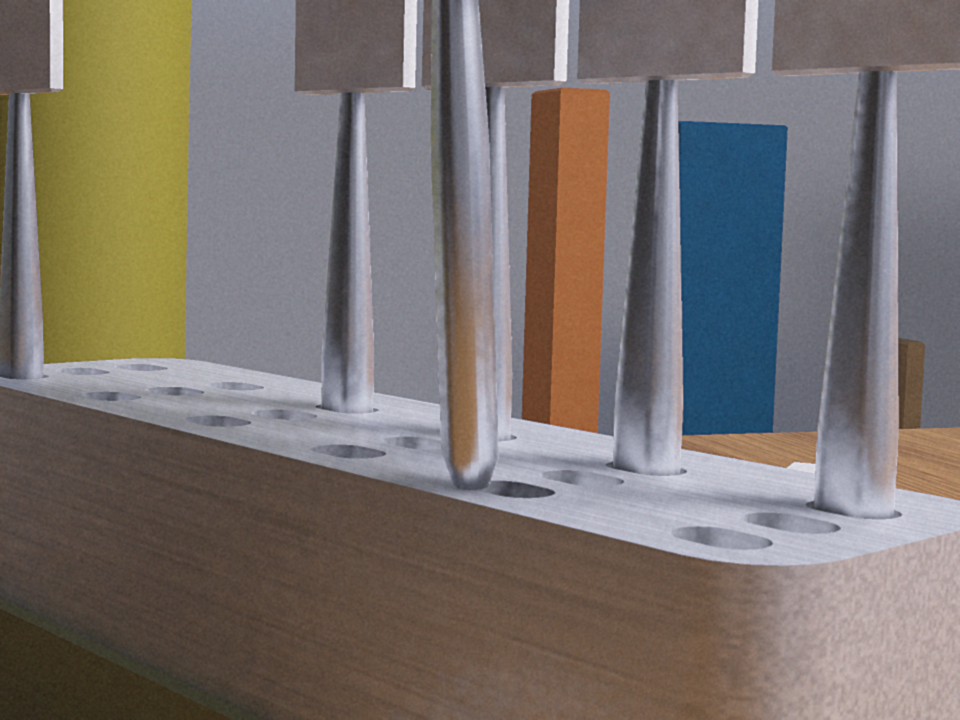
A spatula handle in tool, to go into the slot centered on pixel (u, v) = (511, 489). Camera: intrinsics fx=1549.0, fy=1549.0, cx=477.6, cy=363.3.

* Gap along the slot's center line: 0.03 cm
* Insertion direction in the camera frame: [-0.03, 0.99, 0.11]
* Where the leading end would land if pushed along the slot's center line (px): (470, 487)
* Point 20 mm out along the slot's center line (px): (516, 337)
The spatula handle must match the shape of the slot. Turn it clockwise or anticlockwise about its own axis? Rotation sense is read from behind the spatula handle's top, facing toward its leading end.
Anticlockwise
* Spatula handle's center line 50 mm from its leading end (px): (458, 99)
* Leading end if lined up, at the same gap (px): (511, 487)
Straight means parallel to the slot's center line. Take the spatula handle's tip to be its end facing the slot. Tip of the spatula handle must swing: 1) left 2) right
1
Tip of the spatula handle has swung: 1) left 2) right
2
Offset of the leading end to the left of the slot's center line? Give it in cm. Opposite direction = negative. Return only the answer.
0.53
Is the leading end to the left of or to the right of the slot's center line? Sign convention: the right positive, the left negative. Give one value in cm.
-0.53
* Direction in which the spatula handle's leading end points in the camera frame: [0.03, 0.99, 0.12]
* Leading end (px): (470, 485)
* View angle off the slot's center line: 78.8°
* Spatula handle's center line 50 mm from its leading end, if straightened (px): (481, 99)
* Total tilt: 3.4°
